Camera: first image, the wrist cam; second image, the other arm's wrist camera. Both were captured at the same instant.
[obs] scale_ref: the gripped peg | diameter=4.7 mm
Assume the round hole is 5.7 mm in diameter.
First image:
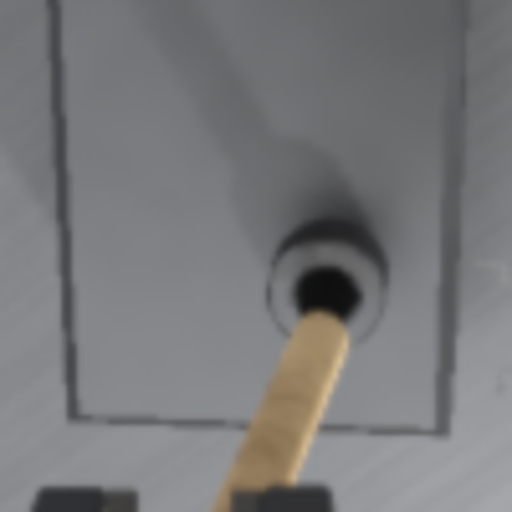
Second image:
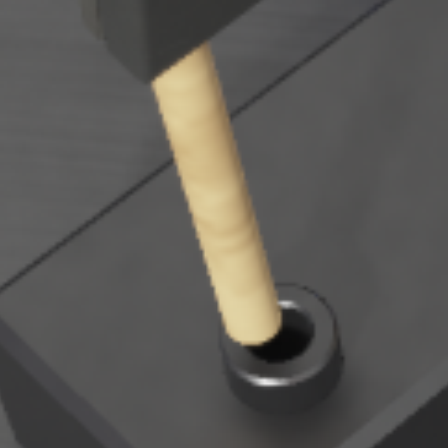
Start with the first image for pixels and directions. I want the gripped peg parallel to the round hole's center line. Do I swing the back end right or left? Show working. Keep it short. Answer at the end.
Tip at (320, 339)
20 mm back along its center line: (276, 441)
If it were straight, that would be at (299, 444)
The difference has a component of 23.1 px left
At about 13.13 px/mm, that's 23.1 / 13.13 = 1.8 mm
Its back end leans asin(1.8 / 20) = 5° that way, so its tip points right
=> Right

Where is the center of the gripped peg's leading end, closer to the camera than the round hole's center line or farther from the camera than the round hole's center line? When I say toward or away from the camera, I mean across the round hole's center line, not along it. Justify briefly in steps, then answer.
The first image: tip at (320, 339), round hole at (325, 297)
The second image: tip at (253, 320), round hole at (277, 331)
Let g be the gap along the axis, d the offset away from the first image's camera, and s the offset to the right in the first image
s ≈ 0.3 mm
In the first image it looks 3.5 mm out along the axis: 0.39 g + 0.92 d = 3.5
In the second image it looks 1.3 mm out along the axis: 0.52 g - 0.32 d - 0.8 s = 1.3
Solving: g = 4.2 mm, d = 2.0 mm
=> Farther
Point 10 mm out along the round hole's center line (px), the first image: (316, 344)
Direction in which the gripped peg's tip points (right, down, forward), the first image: [0.17, -0.42, 0.89]
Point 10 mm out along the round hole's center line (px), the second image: (265, 270)
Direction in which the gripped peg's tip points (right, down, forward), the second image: [0.05, 0.55, 0.84]
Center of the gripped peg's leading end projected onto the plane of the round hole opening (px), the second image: (258, 345)
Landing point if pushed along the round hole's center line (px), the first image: (324, 320)
